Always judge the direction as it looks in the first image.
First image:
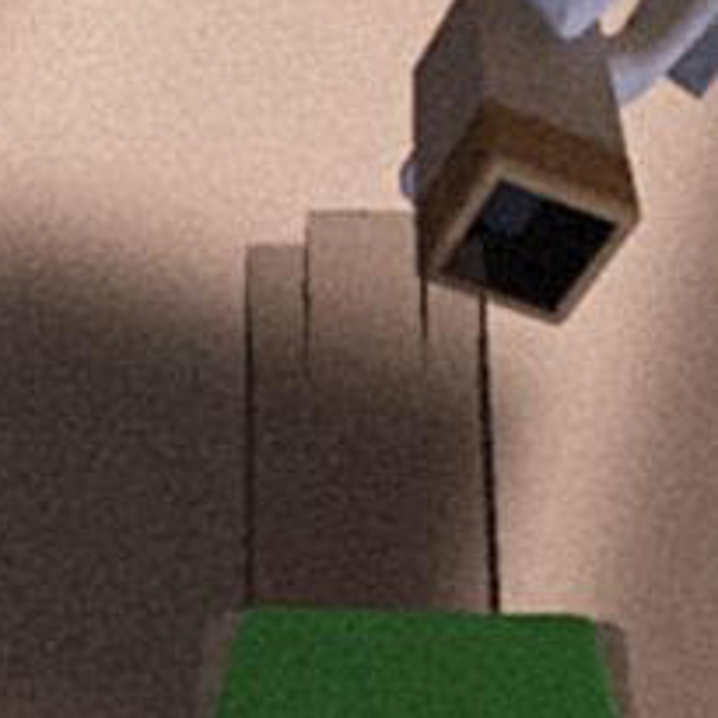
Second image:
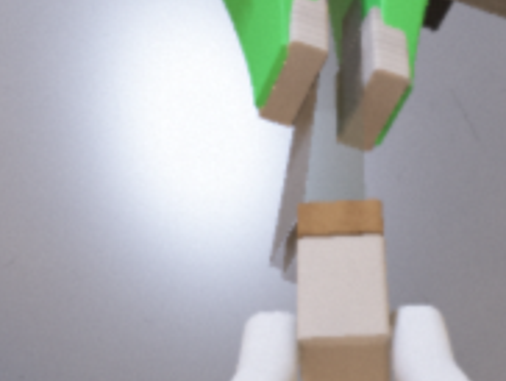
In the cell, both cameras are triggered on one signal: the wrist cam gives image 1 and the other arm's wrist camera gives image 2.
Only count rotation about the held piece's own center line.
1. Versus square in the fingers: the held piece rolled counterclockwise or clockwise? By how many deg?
0 deg
